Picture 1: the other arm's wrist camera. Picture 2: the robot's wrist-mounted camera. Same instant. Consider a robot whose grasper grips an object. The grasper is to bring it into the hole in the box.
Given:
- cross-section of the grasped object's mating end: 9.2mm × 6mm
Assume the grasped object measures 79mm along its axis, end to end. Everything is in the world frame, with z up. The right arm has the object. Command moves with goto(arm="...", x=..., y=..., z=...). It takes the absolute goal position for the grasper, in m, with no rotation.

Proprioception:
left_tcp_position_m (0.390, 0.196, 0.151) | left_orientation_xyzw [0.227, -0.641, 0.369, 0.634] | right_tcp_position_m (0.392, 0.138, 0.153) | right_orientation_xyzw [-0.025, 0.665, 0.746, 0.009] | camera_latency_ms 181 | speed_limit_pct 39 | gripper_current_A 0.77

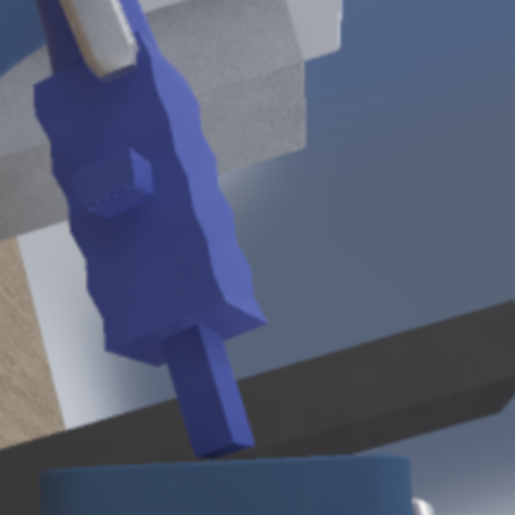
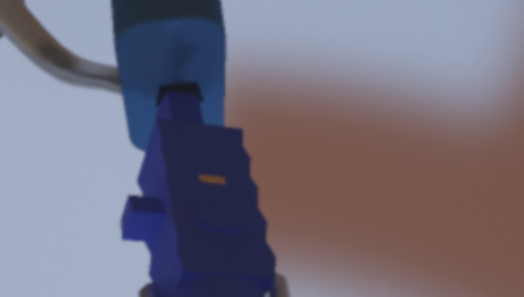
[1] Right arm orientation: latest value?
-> [-0.025, 0.665, 0.746, 0.009]
